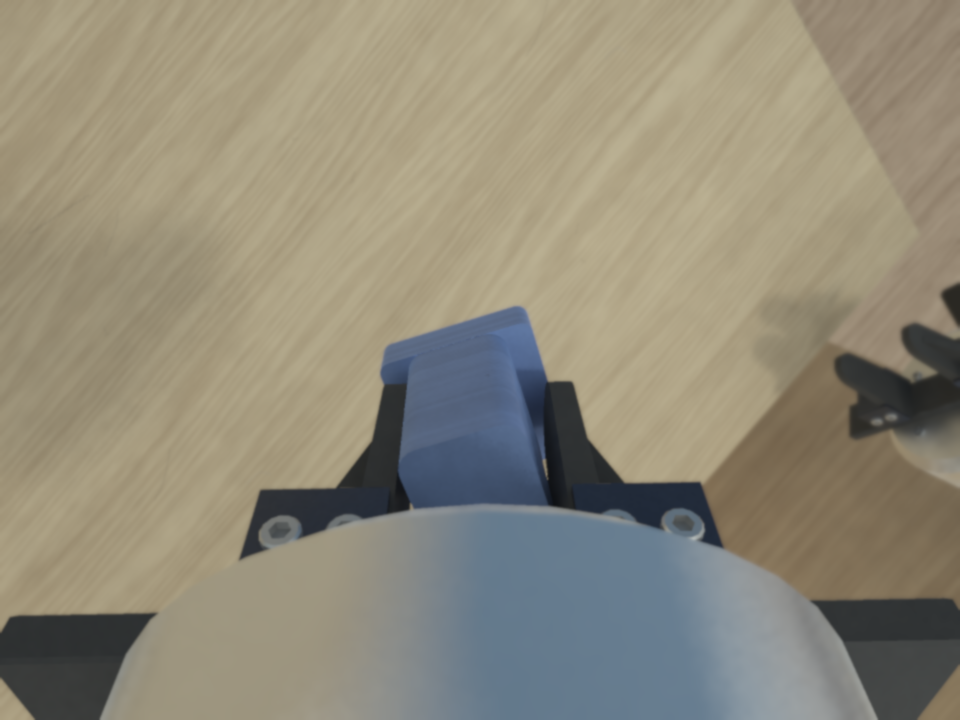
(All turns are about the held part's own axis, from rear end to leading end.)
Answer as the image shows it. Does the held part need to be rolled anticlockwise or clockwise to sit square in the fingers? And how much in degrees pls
Clockwise, 17°
